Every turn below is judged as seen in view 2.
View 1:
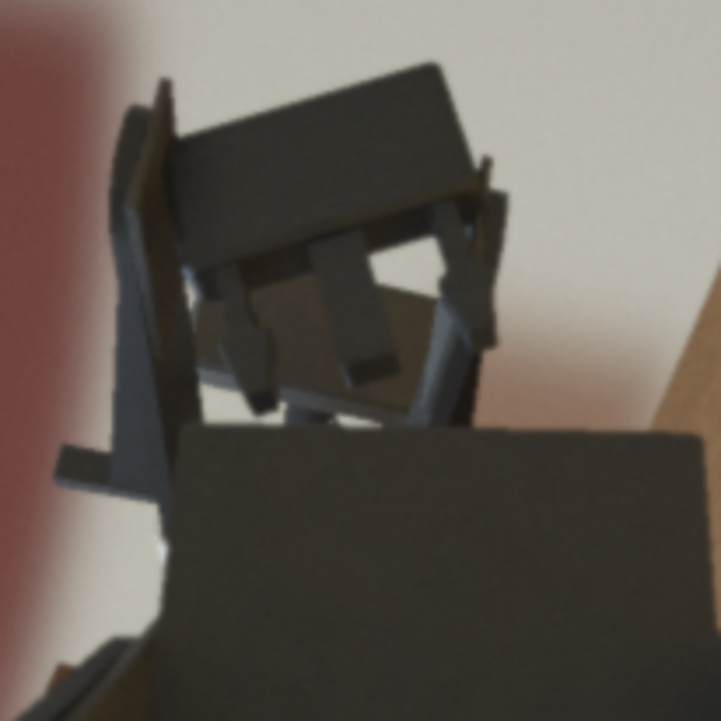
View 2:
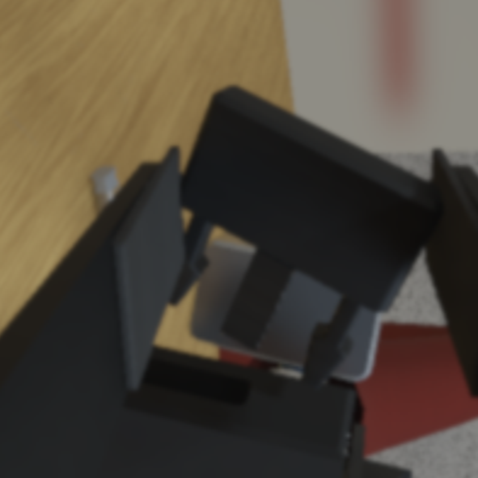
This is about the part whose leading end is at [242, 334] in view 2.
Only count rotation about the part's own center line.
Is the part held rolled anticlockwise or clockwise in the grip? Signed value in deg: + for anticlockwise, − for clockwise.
-17
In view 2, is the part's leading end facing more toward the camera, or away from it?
away
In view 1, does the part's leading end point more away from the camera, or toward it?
toward
